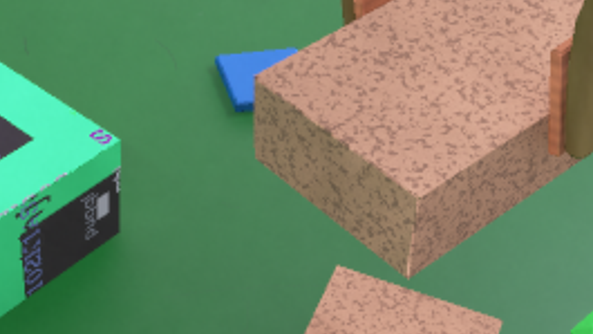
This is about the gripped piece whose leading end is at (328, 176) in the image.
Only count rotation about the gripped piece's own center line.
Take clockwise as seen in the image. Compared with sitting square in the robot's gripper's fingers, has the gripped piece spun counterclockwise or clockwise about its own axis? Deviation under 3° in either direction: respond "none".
clockwise
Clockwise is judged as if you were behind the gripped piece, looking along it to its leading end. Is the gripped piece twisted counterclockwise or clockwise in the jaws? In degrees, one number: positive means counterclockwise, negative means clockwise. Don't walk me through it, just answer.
11
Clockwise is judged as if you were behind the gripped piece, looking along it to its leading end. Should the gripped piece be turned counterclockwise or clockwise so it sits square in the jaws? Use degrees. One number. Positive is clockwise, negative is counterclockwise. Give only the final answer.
11
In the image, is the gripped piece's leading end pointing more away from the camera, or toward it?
toward
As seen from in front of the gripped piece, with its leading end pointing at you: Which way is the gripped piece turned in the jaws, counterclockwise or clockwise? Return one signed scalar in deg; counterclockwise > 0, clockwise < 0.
-11
